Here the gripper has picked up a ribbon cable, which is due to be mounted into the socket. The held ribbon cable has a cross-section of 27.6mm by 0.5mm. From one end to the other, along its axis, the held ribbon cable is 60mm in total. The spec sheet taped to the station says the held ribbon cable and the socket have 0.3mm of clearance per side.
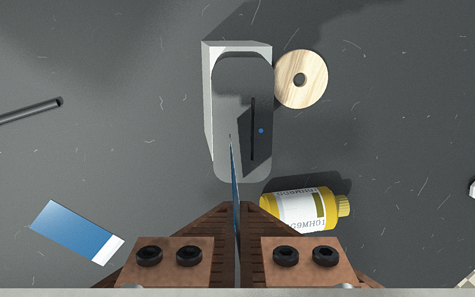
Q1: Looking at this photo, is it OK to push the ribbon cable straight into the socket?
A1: No. Swing the ribbon cable's tail end 4 deg towards the camera, pivoting on its tip. Roll it 7 deg clockwise, as seen from its tail end. Move the ribbon cable 9.2 mm right and 11.1 mm towards the camera. Then guide it straight in.
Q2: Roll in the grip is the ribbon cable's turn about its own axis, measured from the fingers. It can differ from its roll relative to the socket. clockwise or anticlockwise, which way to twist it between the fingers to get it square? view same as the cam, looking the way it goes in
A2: clockwise
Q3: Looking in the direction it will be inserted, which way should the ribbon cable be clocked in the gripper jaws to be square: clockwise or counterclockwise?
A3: Clockwise
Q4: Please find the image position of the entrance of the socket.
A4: (252, 130)
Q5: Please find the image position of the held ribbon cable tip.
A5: (233, 164)
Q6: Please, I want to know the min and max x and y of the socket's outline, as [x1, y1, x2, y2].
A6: [250, 98, 254, 160]
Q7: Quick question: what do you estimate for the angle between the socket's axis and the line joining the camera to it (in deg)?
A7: 18
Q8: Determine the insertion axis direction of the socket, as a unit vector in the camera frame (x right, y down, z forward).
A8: [-0.02, -0.35, 0.94]
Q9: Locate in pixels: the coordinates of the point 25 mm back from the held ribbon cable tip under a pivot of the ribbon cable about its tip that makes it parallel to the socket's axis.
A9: (234, 192)
